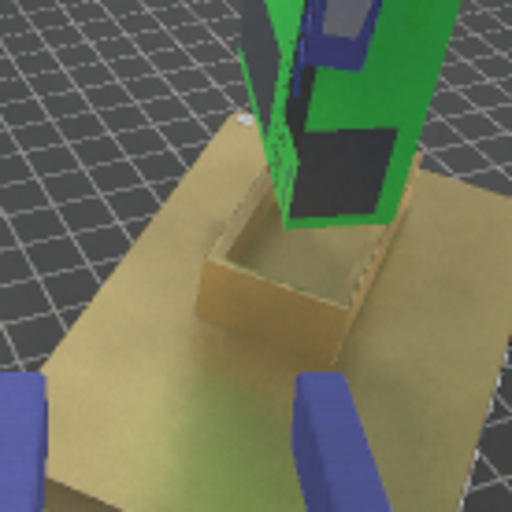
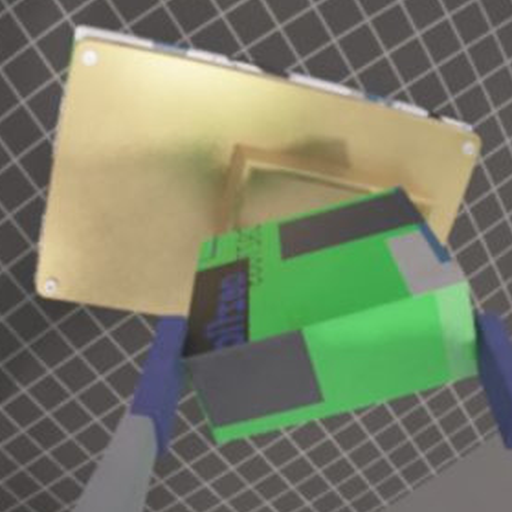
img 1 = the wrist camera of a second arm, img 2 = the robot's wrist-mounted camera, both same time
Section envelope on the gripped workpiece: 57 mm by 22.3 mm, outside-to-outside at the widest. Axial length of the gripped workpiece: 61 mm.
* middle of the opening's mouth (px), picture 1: (321, 200)
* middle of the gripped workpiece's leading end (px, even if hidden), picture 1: (309, 132)
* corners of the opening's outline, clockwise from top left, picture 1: (308, 122), (407, 154), (338, 294), (224, 253)
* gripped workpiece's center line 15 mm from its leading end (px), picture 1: (319, 80)
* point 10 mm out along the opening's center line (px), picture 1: (330, 168)
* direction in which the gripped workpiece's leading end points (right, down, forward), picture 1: [-0.02, 0.66, 0.75]
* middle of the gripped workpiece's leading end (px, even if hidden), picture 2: (310, 247)
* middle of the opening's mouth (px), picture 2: (333, 229)
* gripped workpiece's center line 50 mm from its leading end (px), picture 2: (330, 342)
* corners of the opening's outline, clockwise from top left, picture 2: (253, 172), (427, 209), (401, 279), (232, 250)
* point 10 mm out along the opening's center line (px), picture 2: (341, 242)
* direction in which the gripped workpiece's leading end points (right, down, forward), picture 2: [-0.06, -0.39, 0.92]
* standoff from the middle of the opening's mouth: 2.9 cm
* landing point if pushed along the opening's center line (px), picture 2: (289, 210)
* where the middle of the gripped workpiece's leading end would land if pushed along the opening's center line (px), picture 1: (285, 232)
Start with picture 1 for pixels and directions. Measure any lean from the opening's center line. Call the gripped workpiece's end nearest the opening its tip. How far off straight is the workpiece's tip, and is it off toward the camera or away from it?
9°, away from the camera
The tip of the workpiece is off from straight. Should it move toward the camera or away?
toward
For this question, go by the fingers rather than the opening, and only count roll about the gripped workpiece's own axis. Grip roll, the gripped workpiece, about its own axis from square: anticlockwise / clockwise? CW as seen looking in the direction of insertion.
anticlockwise
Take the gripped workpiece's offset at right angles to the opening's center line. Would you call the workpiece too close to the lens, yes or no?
Yes
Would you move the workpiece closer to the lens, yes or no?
No
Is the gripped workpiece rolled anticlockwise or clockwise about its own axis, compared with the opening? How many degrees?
anticlockwise, 31 degrees
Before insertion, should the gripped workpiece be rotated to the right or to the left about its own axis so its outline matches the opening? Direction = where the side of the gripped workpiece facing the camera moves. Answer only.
left
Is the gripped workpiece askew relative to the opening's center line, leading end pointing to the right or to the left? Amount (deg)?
right, 1 degree
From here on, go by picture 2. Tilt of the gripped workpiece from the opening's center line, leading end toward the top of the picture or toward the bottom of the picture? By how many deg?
down, 2 degrees
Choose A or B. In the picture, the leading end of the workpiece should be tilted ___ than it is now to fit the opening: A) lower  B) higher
B
